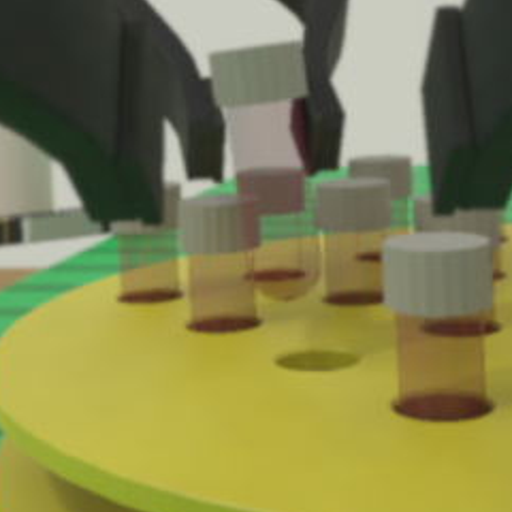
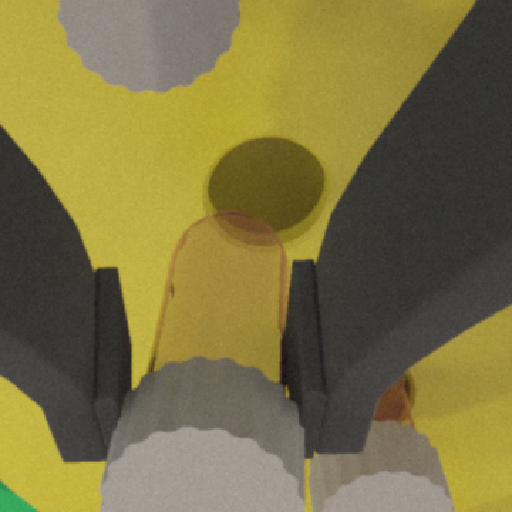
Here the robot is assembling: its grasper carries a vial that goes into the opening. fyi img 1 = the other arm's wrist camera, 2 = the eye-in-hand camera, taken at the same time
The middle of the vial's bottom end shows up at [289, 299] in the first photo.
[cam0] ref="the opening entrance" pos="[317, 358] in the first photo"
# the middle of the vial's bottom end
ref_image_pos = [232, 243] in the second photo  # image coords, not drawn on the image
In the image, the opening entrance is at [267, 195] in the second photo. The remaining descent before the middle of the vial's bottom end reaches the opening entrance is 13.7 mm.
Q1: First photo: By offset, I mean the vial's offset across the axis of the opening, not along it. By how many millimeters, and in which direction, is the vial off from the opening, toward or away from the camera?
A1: 2 mm toward the camera
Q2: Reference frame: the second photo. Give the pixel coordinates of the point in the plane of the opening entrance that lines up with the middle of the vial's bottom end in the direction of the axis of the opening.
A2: [228, 200]
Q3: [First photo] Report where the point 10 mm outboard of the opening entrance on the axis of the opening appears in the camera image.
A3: [315, 313]
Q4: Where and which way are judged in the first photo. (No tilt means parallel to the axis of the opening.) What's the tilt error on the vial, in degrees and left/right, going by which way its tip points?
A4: 5° right
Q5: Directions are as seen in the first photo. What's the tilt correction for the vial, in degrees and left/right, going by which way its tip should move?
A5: 5° left
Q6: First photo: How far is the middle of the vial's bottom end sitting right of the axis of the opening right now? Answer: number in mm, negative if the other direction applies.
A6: -6
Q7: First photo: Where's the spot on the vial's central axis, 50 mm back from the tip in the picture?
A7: [257, 71]
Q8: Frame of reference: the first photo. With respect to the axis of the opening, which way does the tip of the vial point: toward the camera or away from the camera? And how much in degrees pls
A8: away, 1°
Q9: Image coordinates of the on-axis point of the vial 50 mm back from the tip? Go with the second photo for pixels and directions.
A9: [205, 473]
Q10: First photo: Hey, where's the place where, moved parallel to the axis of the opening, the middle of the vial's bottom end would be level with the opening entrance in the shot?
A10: [292, 361]
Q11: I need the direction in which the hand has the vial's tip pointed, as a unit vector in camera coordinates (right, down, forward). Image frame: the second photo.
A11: [0.10, -0.52, 0.85]
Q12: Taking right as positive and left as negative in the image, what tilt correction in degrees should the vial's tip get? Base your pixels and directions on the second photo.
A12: -5°
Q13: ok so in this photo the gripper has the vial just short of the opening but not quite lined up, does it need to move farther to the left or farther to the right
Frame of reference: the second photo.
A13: farther to the right
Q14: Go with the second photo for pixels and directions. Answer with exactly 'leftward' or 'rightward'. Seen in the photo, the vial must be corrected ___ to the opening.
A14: rightward
